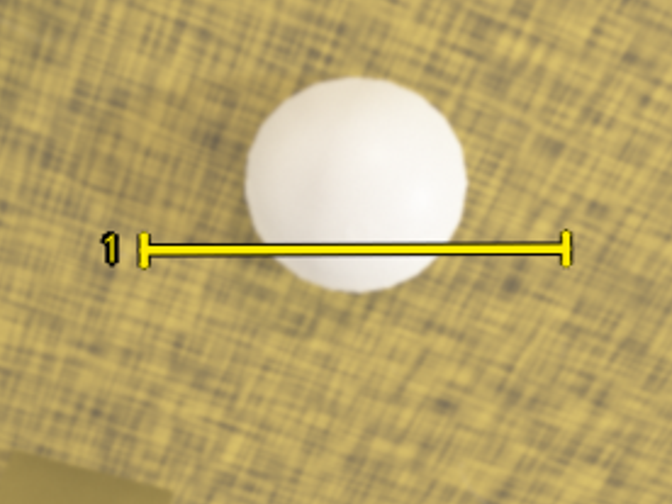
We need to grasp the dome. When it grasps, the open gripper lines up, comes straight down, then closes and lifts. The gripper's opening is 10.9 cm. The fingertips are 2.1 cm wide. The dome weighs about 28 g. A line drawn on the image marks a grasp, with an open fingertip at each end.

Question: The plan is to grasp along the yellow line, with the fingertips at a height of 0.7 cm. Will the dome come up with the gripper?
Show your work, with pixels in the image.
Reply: Open fingertips: (144, 250) and (566, 248)
Way in: clear.
The fingers overlap it by 2.0 cm from their tips.
Width at the pads: 5.2 cm
Once gripped, the pads press on it about 15° from head-on.
Weight: about 28 g
Center of mass: (356, 199), 1.5 cm horizontally from the middle of where it's gripped
The pads can hold that.
Answer: Yes
